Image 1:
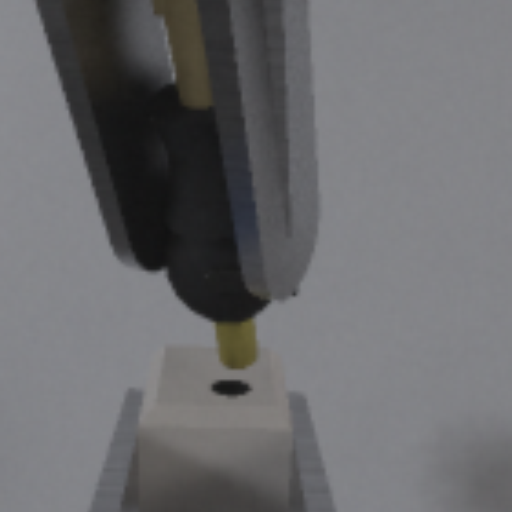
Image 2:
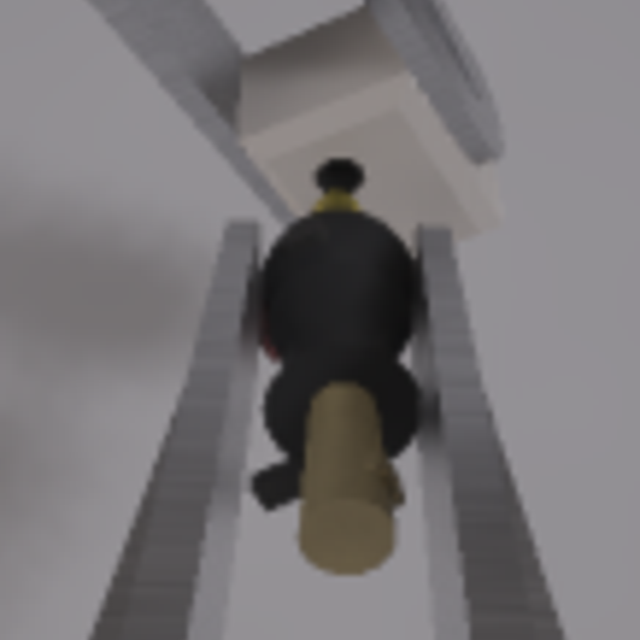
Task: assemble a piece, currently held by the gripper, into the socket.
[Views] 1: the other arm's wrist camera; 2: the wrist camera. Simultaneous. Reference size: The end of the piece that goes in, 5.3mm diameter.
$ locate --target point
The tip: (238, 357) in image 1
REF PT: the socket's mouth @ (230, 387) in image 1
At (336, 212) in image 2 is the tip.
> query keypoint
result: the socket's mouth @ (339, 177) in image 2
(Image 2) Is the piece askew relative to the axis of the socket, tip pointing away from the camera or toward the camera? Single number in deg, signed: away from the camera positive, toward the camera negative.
18
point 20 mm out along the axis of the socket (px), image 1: (235, 242)
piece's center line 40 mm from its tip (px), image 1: (200, 56)
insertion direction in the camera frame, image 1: [-0.02, 0.91, 0.42]
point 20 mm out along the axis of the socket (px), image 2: (344, 319)
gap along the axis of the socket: 0.0040 m
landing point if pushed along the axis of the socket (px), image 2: (335, 186)
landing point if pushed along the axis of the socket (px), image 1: (237, 385)
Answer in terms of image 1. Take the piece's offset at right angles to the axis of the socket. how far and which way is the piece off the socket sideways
0.9 mm right
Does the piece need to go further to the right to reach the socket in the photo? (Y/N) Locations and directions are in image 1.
N
